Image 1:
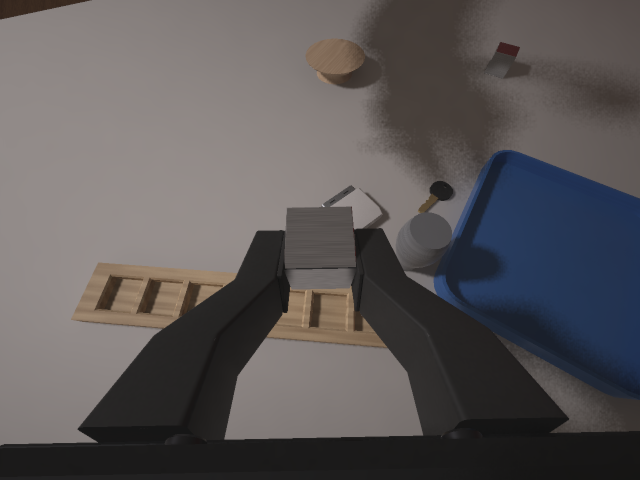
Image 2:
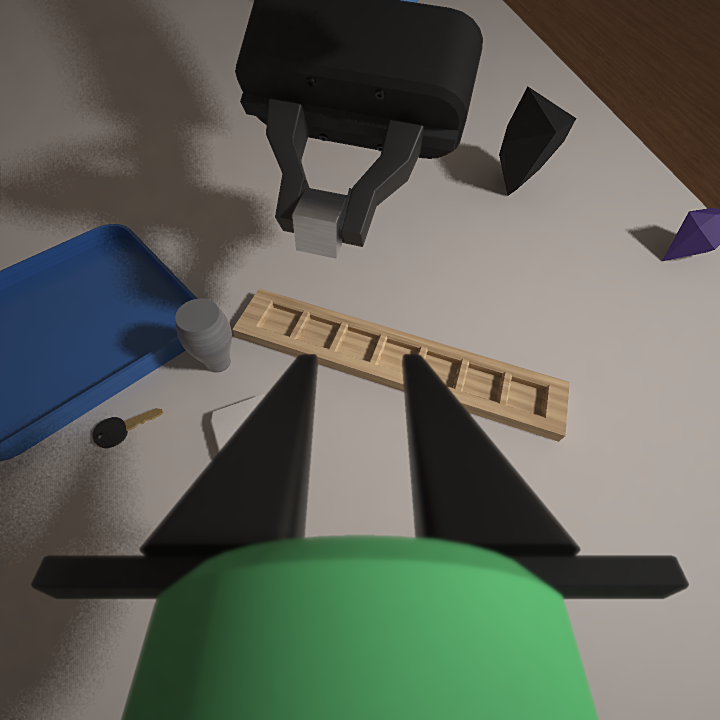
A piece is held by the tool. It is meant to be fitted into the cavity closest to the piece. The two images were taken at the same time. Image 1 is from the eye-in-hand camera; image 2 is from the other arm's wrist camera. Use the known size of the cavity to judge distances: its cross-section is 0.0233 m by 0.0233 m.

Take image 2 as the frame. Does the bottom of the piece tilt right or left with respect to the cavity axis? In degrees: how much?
0 degrees

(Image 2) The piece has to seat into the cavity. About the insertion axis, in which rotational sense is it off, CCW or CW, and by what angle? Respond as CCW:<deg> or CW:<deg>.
CCW:6

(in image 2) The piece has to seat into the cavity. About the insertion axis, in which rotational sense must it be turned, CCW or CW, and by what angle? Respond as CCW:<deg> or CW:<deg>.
CW:6

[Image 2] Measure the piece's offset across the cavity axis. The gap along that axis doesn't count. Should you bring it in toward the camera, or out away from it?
Out away from it
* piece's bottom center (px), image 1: (320, 262)
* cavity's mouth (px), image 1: (329, 310)
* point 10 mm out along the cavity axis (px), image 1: (329, 307)
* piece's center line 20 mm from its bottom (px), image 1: (319, 240)
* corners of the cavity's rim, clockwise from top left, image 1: (313, 291), (347, 294), (345, 329), (310, 326)
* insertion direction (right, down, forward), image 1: [0.00, 0.43, 0.90]
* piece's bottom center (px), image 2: (321, 241)
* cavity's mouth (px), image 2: (318, 330)
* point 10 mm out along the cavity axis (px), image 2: (318, 321)
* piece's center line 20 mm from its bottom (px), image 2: (320, 209)
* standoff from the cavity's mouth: 84.5 mm
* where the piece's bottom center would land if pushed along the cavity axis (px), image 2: (325, 335)
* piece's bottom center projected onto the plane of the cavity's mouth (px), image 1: (320, 305)

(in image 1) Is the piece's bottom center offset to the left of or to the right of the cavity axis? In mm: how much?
left, 5.9 mm

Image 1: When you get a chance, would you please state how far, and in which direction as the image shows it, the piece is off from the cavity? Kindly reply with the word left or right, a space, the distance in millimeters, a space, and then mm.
left 5.9 mm
